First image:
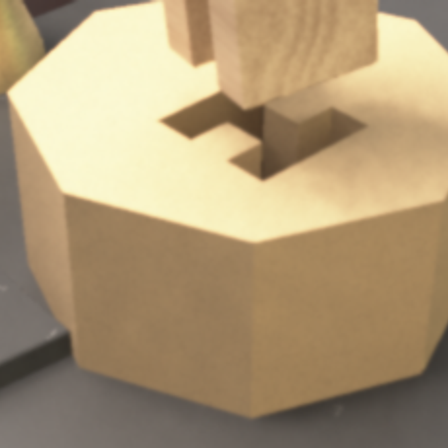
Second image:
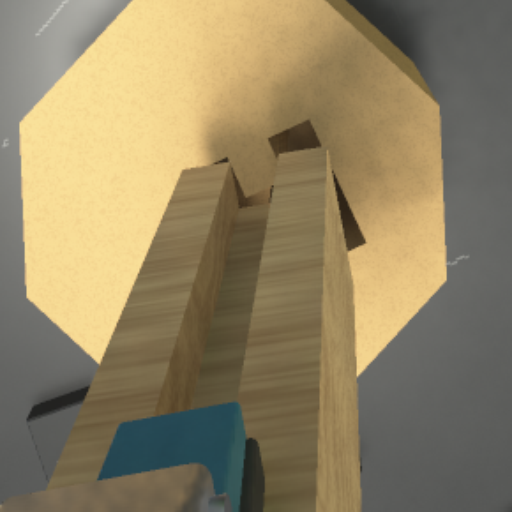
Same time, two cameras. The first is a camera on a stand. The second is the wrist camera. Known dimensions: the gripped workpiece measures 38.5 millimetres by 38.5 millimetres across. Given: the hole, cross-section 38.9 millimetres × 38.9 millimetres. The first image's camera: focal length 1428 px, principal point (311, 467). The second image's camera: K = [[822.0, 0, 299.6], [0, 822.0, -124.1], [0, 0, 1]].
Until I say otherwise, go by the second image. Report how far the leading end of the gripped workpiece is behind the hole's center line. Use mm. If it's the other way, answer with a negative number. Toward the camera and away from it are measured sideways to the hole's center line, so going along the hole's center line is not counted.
-2.7
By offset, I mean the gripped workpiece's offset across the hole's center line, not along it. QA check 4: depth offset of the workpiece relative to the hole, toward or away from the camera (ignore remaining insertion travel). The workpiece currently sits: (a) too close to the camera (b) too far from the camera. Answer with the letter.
a
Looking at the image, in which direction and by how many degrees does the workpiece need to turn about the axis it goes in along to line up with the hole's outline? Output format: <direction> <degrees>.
counterclockwise 14.3
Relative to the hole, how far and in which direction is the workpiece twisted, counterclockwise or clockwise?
It's twisted 14.3° clockwise.
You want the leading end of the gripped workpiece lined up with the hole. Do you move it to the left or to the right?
right
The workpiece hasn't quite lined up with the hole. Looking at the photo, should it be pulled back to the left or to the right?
It should be pulled back to the right.
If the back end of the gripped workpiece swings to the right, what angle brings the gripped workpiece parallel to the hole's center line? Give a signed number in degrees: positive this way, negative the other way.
2.2
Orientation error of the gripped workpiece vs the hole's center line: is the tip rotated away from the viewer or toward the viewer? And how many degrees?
toward, 5.1°
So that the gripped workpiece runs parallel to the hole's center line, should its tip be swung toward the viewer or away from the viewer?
away
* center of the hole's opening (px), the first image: (262, 123)
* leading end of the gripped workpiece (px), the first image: (272, 58)
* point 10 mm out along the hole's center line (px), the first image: (263, 88)
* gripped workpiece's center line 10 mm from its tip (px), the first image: (269, 20)
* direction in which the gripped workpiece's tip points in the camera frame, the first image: [0.05, 0.72, 0.69]
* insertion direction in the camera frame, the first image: [-0.04, 0.72, 0.70]
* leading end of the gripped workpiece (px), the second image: (268, 225)
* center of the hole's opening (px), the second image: (275, 209)
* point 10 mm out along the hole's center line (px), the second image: (274, 224)
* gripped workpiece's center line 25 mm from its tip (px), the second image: (259, 279)
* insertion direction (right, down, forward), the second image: [0.00, 0.00, 1.00]
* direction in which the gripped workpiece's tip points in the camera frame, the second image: [0.05, -0.09, 1.00]
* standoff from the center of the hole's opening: 17.1 mm
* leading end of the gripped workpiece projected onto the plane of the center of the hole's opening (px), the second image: (270, 200)
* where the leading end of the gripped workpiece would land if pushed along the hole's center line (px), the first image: (271, 118)
